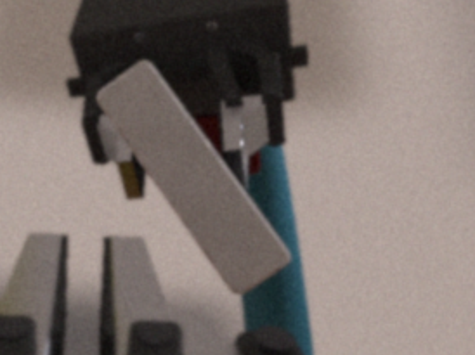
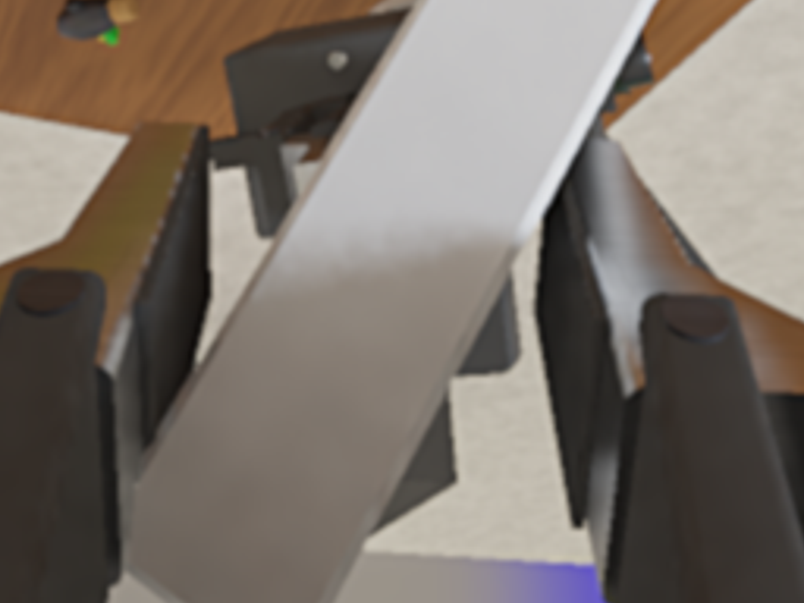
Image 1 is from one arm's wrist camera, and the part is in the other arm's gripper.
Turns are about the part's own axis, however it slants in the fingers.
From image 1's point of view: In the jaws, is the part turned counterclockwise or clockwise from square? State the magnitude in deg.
counterclockwise, 29.0°
